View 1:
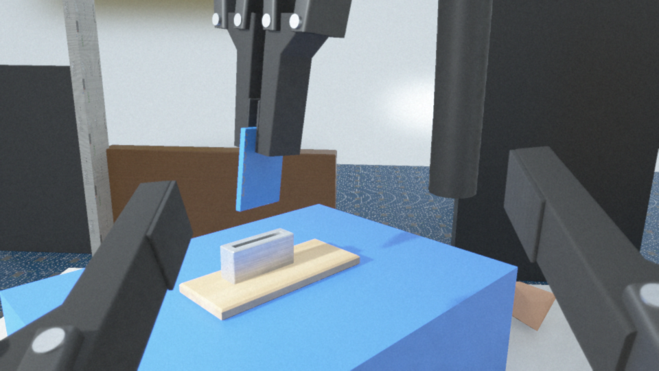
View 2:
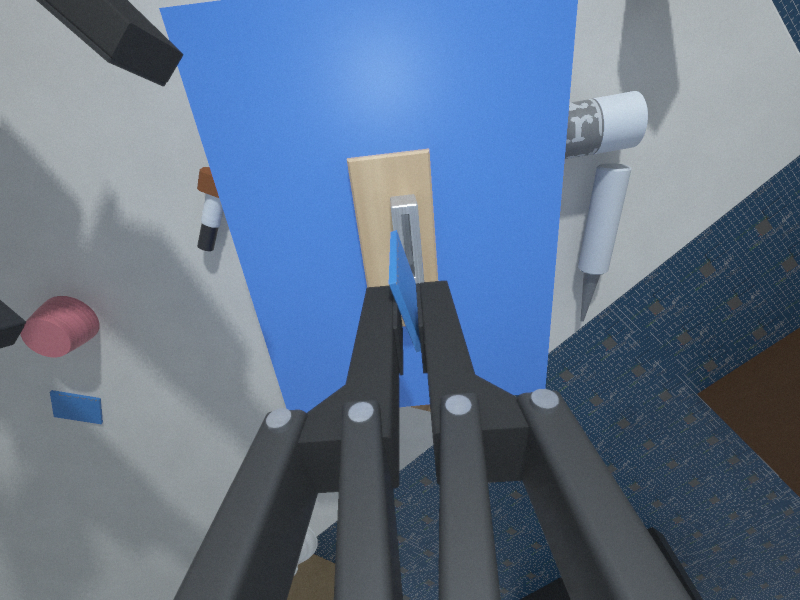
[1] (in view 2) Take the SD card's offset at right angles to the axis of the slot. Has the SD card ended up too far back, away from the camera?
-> No
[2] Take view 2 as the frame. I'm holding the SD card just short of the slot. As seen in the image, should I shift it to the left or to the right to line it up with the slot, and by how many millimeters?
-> To the right, 1.9 mm
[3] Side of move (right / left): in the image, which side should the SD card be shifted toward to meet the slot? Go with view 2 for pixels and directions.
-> Right
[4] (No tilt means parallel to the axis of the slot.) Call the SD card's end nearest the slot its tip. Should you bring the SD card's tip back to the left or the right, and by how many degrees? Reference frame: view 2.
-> The left, 3°
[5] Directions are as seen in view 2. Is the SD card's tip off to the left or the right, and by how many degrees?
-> The right, 3°
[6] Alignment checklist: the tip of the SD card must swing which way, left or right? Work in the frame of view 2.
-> left
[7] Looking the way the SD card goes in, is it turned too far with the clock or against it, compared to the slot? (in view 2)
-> Against it
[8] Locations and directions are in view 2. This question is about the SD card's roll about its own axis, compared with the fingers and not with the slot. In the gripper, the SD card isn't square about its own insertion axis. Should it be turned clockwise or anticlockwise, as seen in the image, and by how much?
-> clockwise, 12°
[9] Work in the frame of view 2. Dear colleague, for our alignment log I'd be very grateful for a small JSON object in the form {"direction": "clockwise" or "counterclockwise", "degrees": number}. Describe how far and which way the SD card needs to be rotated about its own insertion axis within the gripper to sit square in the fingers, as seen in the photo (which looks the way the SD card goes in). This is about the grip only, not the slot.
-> {"direction": "clockwise", "degrees": 12}
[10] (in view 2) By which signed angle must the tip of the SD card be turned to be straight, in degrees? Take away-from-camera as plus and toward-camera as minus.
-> +5°
